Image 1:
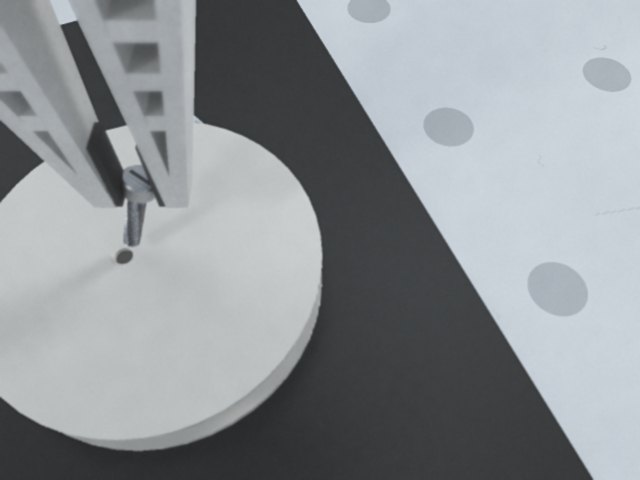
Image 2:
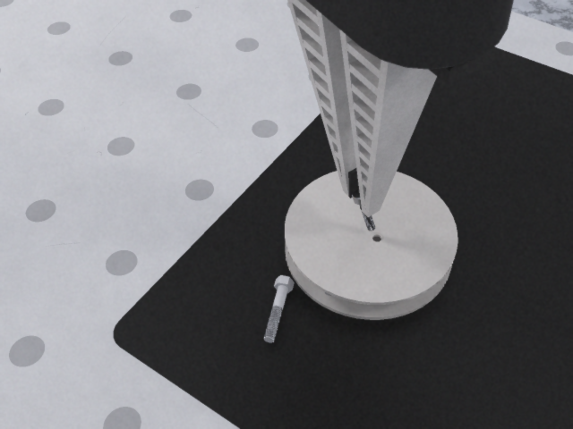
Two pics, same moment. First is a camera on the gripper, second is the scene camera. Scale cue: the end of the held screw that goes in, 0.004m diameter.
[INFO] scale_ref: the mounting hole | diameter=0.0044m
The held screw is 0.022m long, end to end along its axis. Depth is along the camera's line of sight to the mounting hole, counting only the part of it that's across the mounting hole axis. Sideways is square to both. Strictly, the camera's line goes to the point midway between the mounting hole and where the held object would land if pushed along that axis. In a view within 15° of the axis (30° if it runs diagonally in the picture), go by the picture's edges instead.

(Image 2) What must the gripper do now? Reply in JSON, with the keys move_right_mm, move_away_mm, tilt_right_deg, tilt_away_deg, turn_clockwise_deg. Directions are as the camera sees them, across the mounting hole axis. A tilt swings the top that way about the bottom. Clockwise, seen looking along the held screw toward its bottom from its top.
{"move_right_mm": 3.2, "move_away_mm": -1.4, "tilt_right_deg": 20, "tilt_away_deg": -9, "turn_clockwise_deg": 0}
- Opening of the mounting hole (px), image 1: [122, 254]
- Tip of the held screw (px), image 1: [131, 240]
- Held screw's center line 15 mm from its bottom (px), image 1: [137, 199]
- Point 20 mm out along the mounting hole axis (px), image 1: [91, 209]
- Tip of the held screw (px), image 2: [371, 228]
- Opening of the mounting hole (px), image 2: [377, 237]
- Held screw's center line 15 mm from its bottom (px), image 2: [363, 204]
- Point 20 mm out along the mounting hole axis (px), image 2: [381, 210]
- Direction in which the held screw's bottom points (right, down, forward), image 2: [0.31, 0.75, 0.58]
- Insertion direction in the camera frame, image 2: [0.00, 0.64, 0.77]
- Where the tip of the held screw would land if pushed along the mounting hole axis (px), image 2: [370, 234]
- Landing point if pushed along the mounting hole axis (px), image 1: [137, 249]
